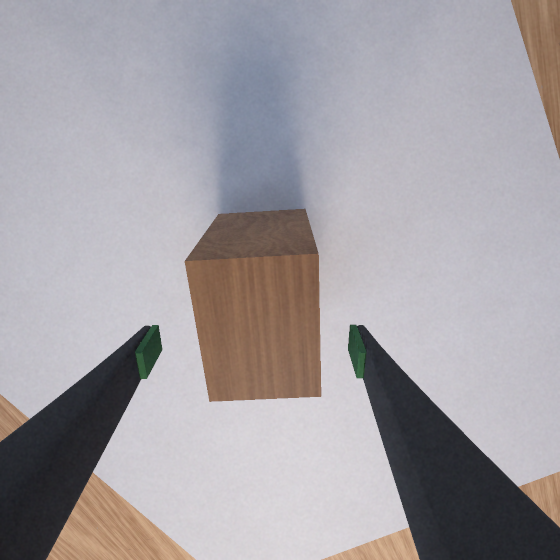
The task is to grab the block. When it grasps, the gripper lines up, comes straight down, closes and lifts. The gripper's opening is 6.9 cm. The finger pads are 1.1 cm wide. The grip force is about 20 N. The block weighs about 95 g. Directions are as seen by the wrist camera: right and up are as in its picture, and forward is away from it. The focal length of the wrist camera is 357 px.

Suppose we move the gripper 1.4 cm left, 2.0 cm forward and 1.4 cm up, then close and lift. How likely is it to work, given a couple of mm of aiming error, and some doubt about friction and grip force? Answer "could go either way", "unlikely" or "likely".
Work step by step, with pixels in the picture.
Open fingertips: (142, 296) and (305, 295)
Their height above the table: 3.6 cm
Way in: a finger hits the block at (317, 321).
Answer: unlikely

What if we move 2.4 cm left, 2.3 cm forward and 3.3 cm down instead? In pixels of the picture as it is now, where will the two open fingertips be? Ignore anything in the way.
(123, 403) and (283, 403)

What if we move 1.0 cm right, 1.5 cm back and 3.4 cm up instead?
(175, 239) and (387, 238)

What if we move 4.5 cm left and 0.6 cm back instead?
(26, 338) and (223, 338)

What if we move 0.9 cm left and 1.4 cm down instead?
(136, 375) and (323, 375)
